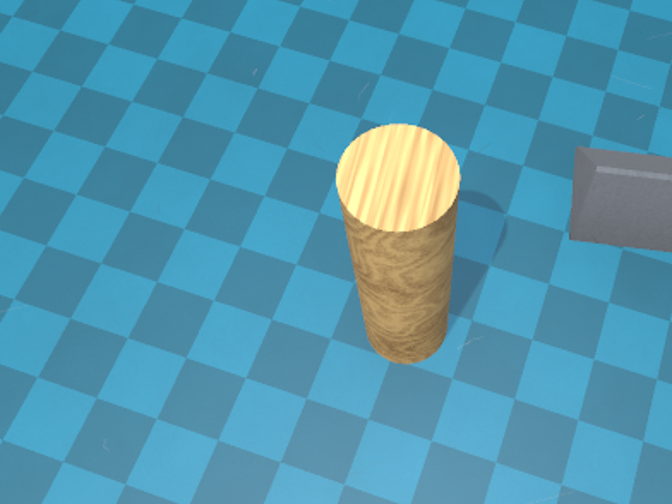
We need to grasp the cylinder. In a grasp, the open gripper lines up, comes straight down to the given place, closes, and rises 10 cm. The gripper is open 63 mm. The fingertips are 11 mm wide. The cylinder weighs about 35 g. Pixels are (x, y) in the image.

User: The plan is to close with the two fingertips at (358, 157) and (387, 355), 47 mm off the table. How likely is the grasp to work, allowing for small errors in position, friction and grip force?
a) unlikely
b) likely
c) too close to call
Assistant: b
